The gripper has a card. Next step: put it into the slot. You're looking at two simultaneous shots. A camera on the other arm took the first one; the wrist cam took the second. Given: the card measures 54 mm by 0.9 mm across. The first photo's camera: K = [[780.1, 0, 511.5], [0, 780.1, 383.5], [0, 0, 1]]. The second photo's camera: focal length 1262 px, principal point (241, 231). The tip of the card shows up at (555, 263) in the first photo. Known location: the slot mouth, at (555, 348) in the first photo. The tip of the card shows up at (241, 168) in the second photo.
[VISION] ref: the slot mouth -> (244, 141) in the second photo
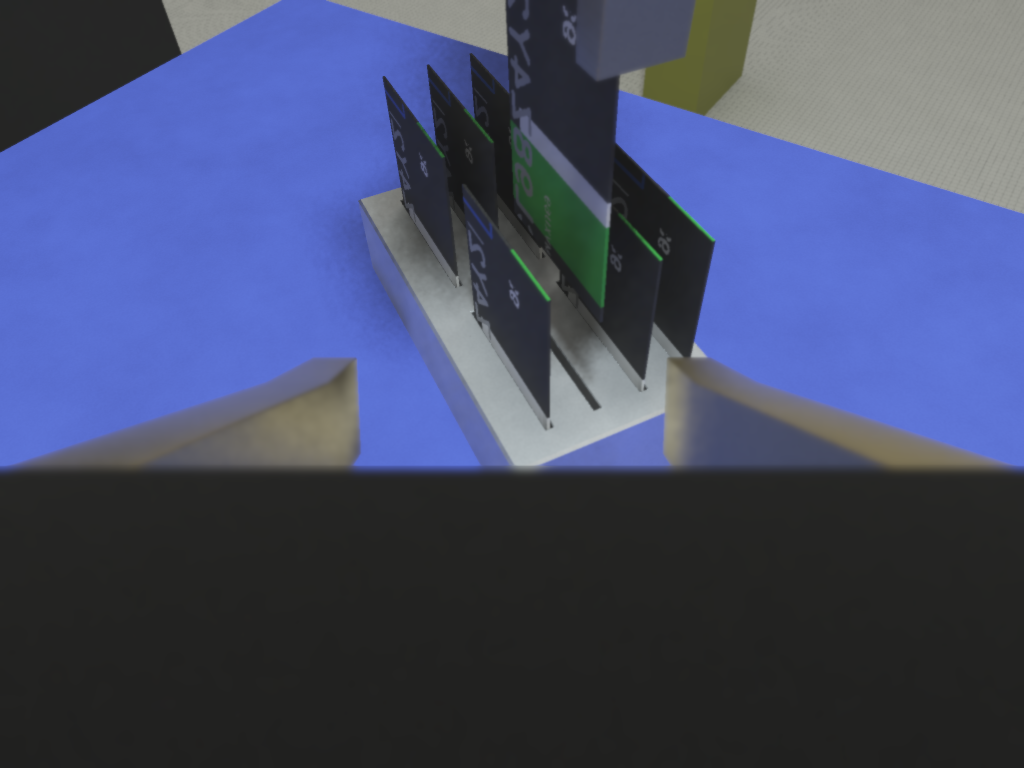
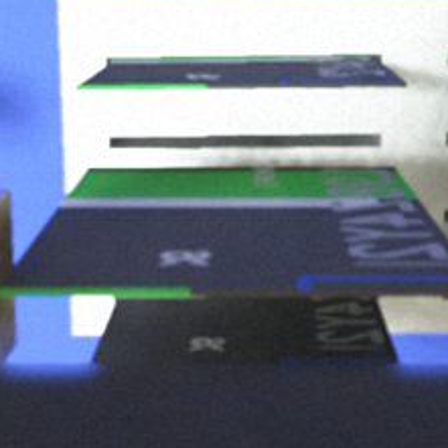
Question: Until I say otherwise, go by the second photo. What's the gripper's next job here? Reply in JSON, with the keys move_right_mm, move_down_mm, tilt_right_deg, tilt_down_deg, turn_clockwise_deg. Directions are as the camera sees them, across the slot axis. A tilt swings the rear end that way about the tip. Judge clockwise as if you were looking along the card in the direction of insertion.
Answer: {"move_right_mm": 0.3, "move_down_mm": 0.4, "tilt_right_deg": -1, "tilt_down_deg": 0, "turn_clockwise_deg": -1}
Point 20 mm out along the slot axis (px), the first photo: (555, 303)
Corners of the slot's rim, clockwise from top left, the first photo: (514, 296), (521, 294), (601, 407), (594, 410)
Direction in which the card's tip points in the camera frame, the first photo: [0.04, 0.65, 0.76]
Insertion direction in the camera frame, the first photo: [0.03, 0.64, 0.76]
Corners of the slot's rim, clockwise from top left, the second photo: (108, 136), (380, 133), (380, 145), (109, 148)
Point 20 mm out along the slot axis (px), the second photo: (243, 156)
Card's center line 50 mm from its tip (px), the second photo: (241, 226)
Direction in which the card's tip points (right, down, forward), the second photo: [0.00, -0.21, 0.98]
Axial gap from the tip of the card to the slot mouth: 36.4 mm
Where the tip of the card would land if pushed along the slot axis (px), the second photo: (243, 139)
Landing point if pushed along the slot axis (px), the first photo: (554, 349)
